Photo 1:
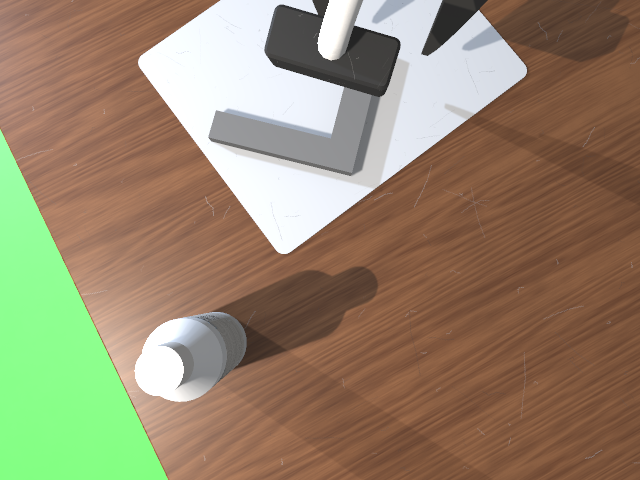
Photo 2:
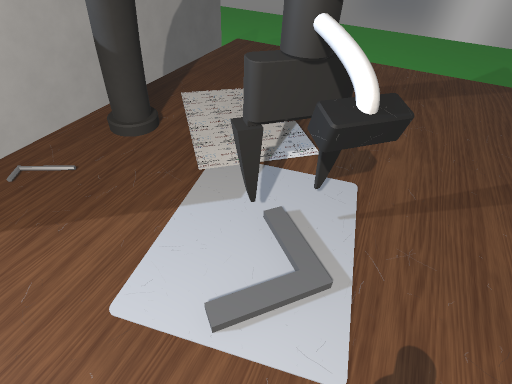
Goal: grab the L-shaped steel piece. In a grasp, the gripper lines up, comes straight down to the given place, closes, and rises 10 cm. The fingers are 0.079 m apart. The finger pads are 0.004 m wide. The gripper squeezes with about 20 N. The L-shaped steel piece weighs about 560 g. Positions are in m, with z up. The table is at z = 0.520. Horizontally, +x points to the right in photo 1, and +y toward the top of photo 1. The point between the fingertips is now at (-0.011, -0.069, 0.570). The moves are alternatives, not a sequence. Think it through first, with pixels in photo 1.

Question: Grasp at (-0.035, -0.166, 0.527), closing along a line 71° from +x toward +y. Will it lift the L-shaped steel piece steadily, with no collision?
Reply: Open fingertips: (332, 206) and (359, 126)
Their height above the table: 0.007 m
Way in: a finger hits the L-shaped steel piece at (358, 123).
Answer: No.

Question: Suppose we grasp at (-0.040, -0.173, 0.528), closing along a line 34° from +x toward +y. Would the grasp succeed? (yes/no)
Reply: Open fingertips: (303, 197) and (375, 149)
Their height above the table: 0.008 m
Way in: clear.
The fingers overlap it by 0.004 m from their tips.
They meet a corner or a slope.
That's too steep for friction to hold.
Answer: no
